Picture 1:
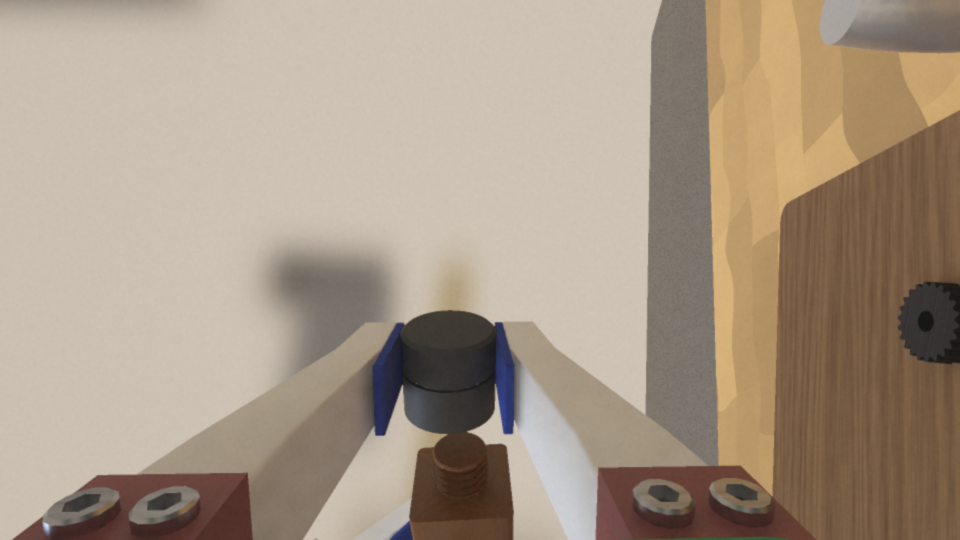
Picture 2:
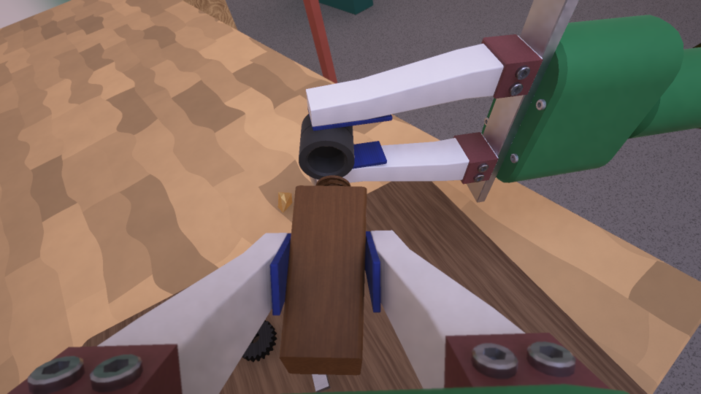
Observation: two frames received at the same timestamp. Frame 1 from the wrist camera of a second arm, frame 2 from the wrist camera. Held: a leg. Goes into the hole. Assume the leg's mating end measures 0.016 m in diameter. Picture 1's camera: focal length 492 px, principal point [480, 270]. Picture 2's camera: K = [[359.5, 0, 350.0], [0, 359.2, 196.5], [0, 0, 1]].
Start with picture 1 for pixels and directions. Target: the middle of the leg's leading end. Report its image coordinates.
[459, 448]

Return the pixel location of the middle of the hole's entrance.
[449, 405]

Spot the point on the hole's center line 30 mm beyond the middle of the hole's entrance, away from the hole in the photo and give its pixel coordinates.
[451, 490]

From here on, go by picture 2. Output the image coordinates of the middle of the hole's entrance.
[326, 161]

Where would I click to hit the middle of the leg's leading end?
[333, 186]

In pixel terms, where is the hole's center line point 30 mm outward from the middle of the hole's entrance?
[325, 214]

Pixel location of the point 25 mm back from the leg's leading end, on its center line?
[330, 235]

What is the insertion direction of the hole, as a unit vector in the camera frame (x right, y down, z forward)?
[-0.03, -0.77, 0.64]

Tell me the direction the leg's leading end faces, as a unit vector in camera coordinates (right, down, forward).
[0.02, -0.80, 0.60]

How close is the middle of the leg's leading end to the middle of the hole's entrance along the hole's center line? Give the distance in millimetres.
12.4 mm

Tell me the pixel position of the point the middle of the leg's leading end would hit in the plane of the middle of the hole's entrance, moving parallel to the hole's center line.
[333, 165]

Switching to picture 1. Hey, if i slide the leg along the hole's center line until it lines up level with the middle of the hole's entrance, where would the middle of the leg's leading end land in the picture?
[459, 411]

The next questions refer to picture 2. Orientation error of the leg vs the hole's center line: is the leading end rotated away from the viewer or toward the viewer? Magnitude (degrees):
toward, 3°

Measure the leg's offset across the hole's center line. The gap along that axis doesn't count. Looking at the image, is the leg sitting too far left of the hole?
No

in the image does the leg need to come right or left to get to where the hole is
left

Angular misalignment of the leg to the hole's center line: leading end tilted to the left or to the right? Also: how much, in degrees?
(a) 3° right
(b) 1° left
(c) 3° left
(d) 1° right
a

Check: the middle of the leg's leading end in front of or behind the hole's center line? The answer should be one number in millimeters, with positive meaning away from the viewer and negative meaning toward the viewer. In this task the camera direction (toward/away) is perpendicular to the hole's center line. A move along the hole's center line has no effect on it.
+2.5

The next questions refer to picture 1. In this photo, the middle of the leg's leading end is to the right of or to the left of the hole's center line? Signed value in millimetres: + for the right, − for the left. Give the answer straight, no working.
+2.6
